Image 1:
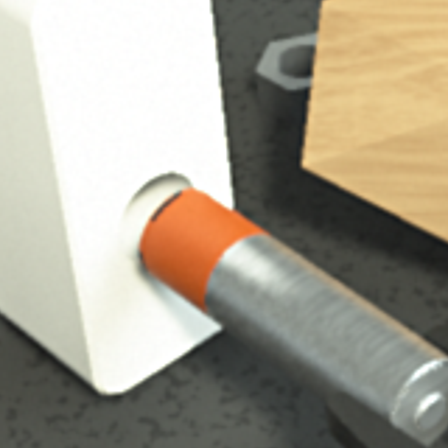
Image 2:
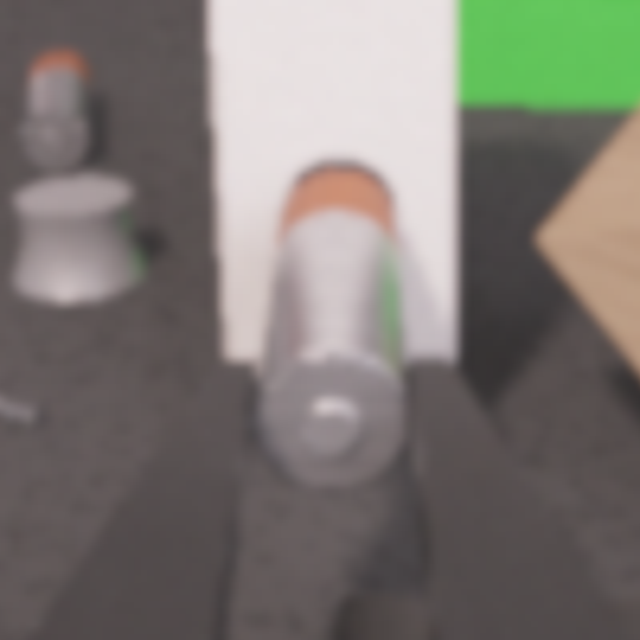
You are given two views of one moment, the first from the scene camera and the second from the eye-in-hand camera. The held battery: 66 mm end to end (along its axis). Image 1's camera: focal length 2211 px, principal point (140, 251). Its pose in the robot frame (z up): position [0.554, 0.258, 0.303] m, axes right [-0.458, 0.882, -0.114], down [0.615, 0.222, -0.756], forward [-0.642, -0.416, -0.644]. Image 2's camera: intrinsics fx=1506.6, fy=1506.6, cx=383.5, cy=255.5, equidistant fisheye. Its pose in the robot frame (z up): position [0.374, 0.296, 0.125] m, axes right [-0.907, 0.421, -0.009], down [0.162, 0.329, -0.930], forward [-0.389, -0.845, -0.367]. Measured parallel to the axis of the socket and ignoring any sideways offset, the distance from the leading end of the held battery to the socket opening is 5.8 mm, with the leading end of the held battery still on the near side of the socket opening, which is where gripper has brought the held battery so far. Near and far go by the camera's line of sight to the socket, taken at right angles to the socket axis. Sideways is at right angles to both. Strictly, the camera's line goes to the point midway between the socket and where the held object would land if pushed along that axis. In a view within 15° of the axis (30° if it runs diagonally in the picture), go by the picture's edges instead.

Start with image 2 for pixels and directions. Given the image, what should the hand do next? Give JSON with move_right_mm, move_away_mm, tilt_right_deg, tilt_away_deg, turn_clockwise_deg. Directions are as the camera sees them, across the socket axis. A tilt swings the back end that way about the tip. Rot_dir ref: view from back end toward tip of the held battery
{"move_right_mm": 0.2, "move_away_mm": -0.1, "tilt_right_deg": 0, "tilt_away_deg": 0, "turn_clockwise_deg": 0}
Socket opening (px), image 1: (157, 217)
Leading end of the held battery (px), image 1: (176, 232)
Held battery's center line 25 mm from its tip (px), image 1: (266, 295)
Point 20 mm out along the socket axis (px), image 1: (227, 266)
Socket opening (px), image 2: (339, 212)
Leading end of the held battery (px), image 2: (337, 225)
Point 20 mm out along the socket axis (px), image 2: (338, 259)
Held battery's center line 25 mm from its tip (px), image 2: (335, 288)
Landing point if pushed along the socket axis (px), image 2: (338, 212)
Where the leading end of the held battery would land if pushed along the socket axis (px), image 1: (156, 218)
